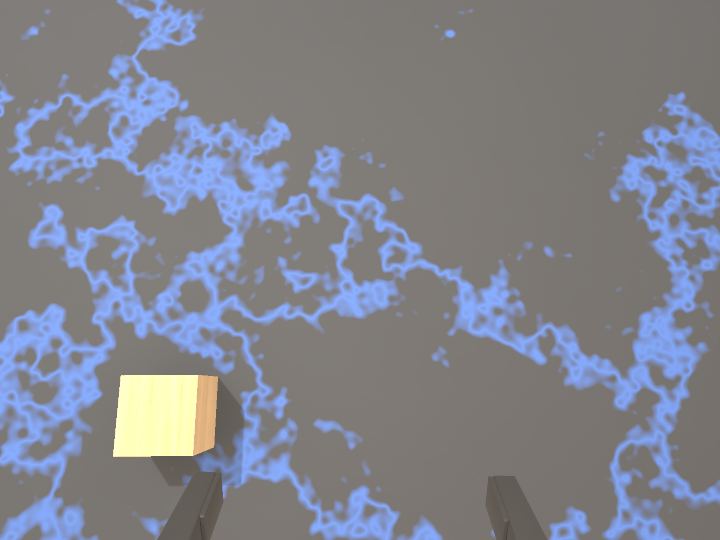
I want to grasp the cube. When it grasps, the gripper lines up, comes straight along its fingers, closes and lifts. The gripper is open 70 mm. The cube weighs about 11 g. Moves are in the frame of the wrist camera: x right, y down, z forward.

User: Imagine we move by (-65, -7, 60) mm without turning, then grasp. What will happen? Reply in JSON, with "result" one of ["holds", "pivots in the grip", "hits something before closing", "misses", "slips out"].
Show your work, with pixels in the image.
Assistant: Open fingertips: (91, 403) and (276, 405)
Their height above the table: 5 mm
Way in: clear.
The fingers overlap it by 27 mm from their tips.
Width at the pads: 26 mm
Once gripped, the pads press on it head-on.
Weight: about 11 g
Center of mass: (170, 413)
The pads can hold that.
Answer: {"result": "holds"}

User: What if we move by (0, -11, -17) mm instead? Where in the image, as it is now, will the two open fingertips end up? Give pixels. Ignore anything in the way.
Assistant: (203, 471) and (504, 475)

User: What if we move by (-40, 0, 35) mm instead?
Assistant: (130, 442) and (340, 445)

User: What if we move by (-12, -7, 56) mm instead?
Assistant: (231, 404) and (418, 406)
